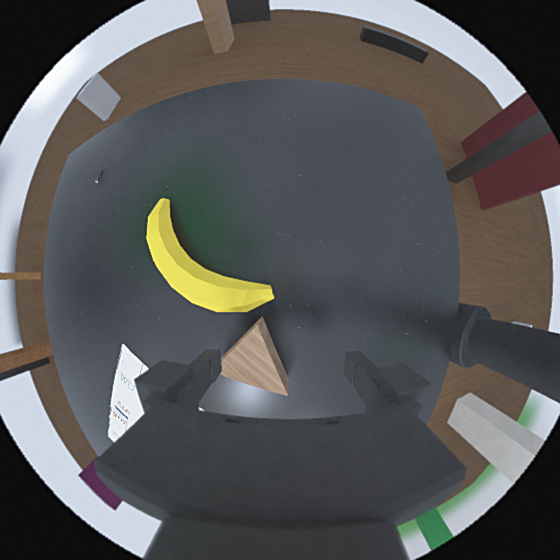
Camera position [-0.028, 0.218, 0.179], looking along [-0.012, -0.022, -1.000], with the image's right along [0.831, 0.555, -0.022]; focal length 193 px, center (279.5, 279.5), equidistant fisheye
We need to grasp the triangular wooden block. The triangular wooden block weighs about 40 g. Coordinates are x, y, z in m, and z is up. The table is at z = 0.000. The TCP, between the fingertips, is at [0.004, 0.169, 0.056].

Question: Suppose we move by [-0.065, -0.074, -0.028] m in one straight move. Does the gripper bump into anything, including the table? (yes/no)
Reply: yes

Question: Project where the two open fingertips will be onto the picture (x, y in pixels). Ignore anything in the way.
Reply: [147, 359] and [224, 373]

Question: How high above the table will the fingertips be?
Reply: 0.029 m
